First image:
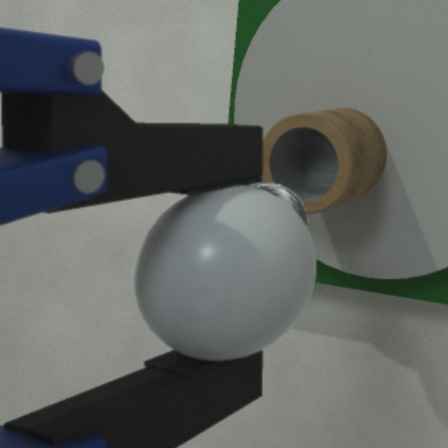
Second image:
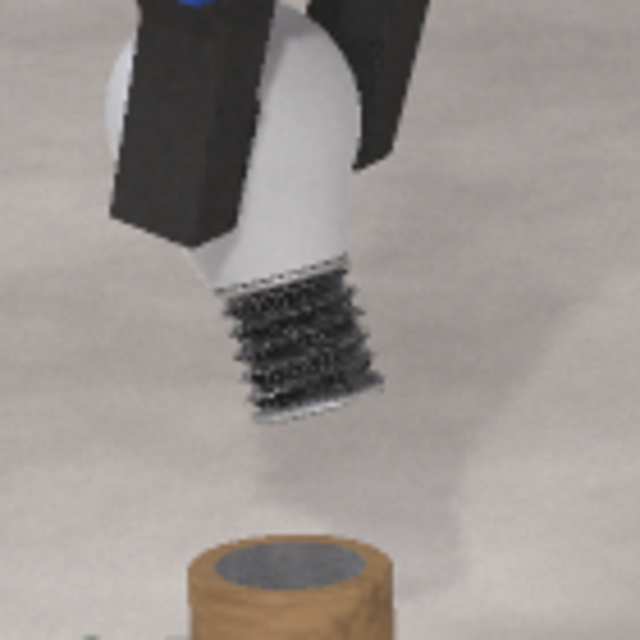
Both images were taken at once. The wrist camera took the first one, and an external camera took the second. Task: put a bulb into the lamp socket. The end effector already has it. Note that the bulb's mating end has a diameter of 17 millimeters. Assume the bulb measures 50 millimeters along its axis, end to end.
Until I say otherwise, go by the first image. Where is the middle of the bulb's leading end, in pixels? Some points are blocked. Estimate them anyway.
[269, 220]

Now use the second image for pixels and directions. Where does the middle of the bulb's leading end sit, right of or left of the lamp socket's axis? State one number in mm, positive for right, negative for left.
4

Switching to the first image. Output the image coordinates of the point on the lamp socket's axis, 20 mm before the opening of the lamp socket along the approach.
[259, 176]

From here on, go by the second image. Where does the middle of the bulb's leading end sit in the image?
[320, 406]

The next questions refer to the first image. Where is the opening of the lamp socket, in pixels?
[303, 164]

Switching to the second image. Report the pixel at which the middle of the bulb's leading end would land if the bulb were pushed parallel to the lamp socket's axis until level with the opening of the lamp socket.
[325, 539]

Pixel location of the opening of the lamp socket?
[290, 565]

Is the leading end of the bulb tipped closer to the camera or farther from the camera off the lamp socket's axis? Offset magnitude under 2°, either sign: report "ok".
Closer

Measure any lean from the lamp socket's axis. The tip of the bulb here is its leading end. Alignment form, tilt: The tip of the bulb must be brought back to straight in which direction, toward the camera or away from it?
The tip must be brought back 11° away from the camera.

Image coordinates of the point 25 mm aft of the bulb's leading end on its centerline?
[260, 204]

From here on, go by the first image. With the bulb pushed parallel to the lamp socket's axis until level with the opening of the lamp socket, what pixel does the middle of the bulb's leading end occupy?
[306, 206]

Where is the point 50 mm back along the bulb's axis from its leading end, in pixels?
[204, 298]

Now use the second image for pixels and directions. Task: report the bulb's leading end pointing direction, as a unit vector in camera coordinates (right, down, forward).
[0.24, 0.95, 0.21]

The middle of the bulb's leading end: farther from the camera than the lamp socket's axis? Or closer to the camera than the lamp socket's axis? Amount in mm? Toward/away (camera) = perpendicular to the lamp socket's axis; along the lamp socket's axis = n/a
Farther, 9 mm

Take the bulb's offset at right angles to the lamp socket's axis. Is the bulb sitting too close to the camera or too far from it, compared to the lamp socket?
Too far

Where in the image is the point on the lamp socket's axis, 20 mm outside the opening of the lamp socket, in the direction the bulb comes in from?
[284, 404]

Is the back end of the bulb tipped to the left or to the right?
left

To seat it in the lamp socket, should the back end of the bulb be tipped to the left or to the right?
right

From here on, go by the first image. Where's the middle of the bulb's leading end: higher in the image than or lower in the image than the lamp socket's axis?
Lower

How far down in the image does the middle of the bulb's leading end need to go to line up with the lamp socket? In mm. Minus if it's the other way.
-10
